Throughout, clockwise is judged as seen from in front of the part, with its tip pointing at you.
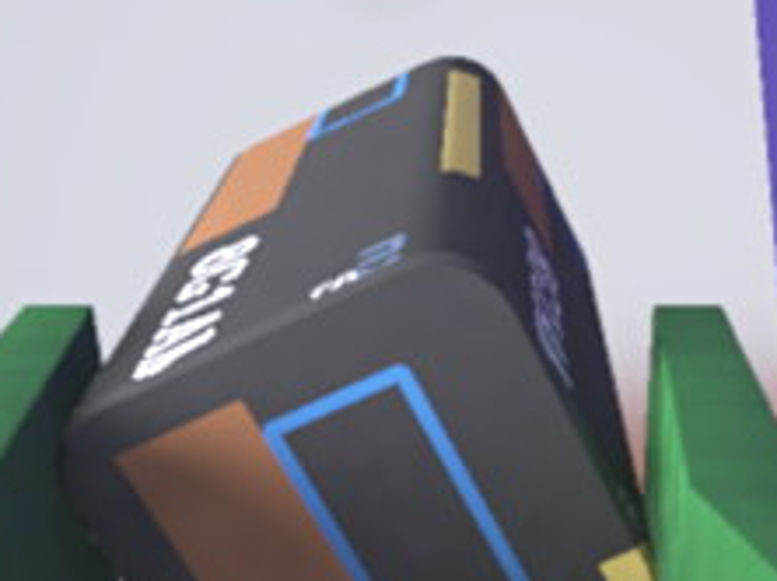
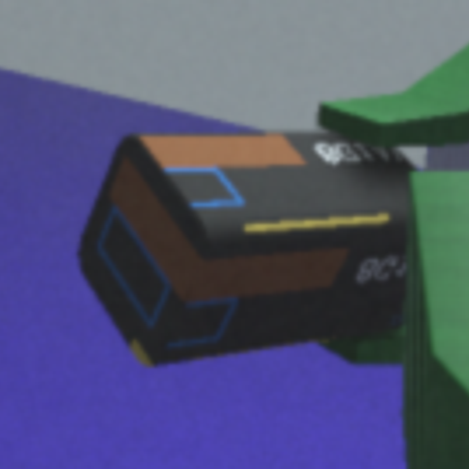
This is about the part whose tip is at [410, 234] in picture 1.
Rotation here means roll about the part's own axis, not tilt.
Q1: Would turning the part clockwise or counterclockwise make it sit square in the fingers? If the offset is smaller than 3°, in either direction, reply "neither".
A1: Counterclockwise
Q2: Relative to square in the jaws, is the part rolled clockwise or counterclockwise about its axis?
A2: Clockwise
